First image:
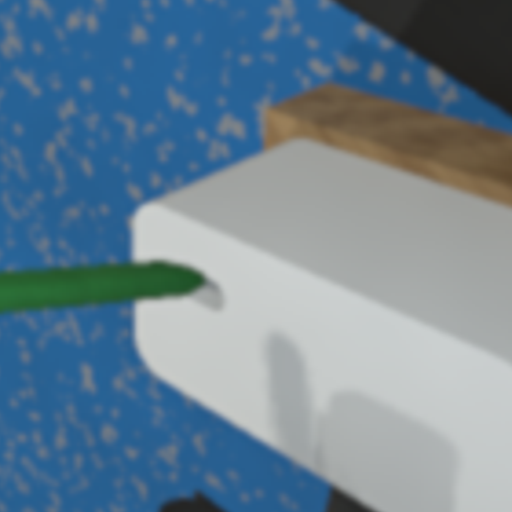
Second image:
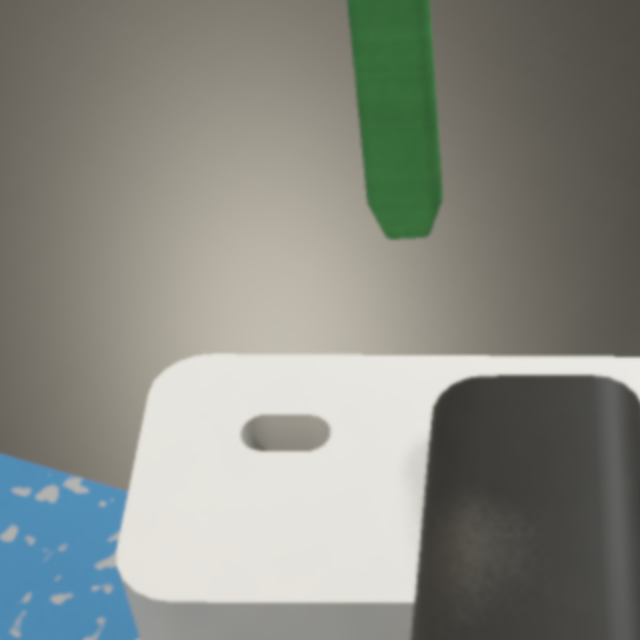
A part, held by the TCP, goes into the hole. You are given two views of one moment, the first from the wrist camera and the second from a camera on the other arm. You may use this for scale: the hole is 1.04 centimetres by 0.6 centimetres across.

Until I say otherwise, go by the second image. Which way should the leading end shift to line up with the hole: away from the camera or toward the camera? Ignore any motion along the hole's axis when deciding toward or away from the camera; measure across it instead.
toward

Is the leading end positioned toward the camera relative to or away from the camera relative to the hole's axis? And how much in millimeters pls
13.7 mm away

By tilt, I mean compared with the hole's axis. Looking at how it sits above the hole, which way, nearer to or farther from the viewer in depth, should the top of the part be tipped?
Toward the viewer

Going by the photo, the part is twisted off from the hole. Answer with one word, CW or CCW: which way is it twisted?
CCW
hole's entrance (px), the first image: (201, 289)
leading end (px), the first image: (193, 276)
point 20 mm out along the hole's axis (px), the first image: (111, 333)
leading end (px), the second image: (408, 234)
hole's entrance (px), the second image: (285, 432)
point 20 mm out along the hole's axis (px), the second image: (266, 299)
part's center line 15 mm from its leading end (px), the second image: (396, 100)
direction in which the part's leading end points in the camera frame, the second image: [0.04, 0.83, 0.56]
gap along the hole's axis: 16.0 mm
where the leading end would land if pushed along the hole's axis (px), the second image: (412, 340)
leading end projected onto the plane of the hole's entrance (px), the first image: (270, 239)
